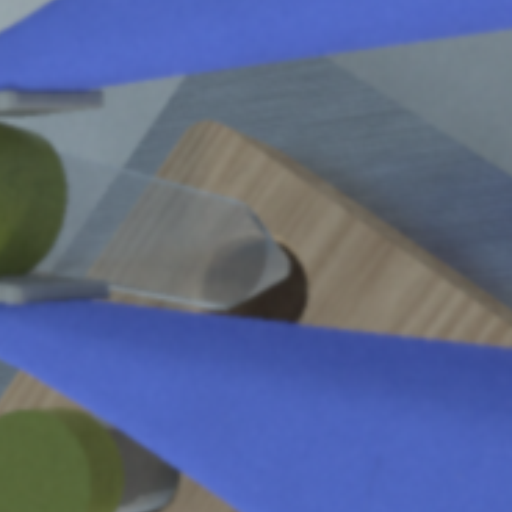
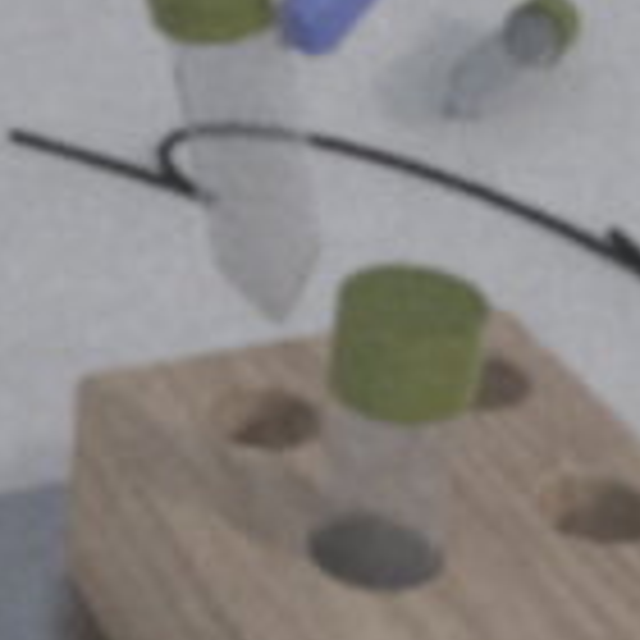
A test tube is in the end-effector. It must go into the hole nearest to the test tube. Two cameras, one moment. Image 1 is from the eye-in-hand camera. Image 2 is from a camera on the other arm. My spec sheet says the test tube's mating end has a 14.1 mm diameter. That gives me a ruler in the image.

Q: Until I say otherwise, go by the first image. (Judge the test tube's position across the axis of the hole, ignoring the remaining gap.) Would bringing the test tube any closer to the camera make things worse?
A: Yes

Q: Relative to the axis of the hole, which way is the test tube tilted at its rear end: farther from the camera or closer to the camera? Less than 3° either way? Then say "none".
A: farther

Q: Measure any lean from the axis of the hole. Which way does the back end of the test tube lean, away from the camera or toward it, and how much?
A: Away from the camera, 19.0 degrees.

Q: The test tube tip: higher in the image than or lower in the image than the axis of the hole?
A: higher

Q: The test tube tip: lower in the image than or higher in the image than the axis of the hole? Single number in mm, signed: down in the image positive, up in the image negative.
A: -3.5
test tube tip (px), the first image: (278, 266)
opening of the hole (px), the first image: (253, 289)
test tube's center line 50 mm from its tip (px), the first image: (14, 205)
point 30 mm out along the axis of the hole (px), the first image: (181, 278)
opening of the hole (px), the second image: (263, 414)
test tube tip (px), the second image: (279, 314)
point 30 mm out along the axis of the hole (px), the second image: (287, 210)
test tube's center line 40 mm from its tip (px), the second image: (235, 73)
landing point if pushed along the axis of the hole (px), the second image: (270, 386)
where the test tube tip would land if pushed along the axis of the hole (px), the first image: (300, 271)
